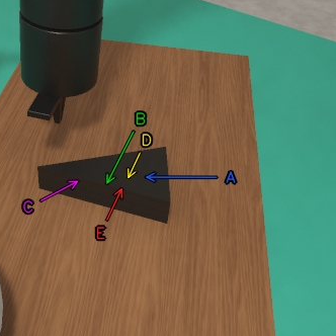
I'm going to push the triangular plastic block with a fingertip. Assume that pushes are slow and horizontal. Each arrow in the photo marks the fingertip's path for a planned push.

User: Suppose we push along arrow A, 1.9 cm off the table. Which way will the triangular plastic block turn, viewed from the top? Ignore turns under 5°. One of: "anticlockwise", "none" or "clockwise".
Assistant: none
